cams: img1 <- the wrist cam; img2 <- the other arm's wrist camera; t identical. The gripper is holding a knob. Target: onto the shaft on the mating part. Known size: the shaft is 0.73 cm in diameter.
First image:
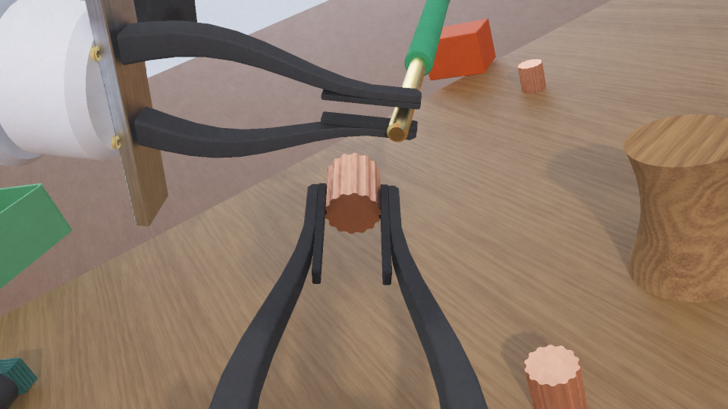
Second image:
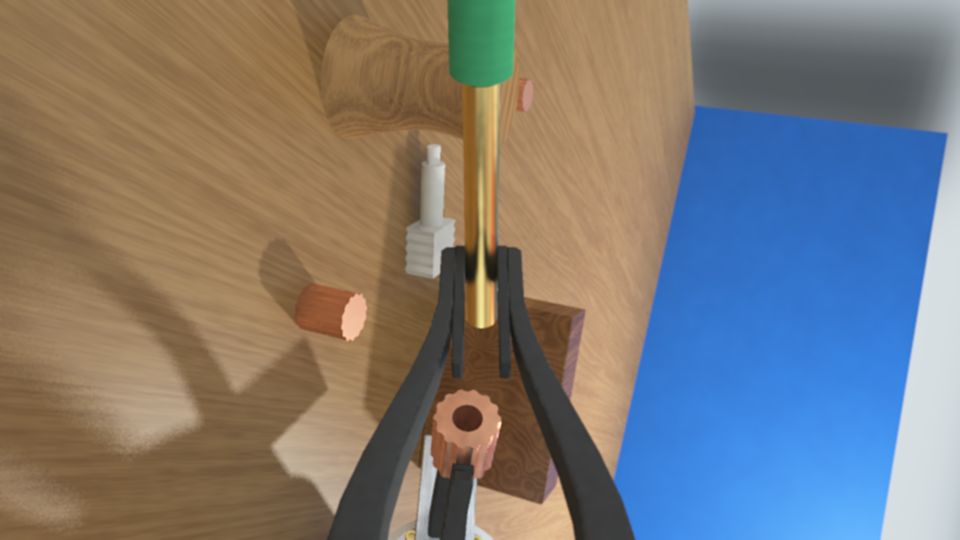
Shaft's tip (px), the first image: [396, 134]
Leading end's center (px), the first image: [353, 173]
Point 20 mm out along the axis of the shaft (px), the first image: [387, 165]
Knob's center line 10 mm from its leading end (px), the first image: [353, 194]
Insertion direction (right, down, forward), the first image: [0.19, -0.59, 0.78]
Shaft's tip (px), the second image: [481, 320]
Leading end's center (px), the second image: [467, 418]
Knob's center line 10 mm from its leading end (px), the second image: [464, 438]
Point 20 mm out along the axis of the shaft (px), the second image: [481, 381]
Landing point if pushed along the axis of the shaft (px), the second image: [466, 349]
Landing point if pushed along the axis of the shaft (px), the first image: [367, 138]

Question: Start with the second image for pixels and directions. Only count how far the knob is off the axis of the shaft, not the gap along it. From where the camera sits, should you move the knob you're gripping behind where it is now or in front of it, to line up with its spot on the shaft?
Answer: Behind

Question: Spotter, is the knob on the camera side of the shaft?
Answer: Yes

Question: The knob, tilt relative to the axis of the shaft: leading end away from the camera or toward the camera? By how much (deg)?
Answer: 12 deg toward

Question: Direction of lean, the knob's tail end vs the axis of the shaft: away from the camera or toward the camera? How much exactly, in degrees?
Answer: 12 deg away

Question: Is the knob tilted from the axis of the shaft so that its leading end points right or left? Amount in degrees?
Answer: 5 deg right

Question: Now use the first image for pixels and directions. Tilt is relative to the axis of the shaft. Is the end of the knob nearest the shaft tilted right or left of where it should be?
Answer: left

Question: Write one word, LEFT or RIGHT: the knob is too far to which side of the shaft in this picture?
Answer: LEFT

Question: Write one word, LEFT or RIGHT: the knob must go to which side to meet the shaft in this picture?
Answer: RIGHT

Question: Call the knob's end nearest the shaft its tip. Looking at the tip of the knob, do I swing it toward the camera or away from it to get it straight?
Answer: Away

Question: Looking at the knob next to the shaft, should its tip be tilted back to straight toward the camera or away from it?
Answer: Its tip should be tilted back away from the camera.
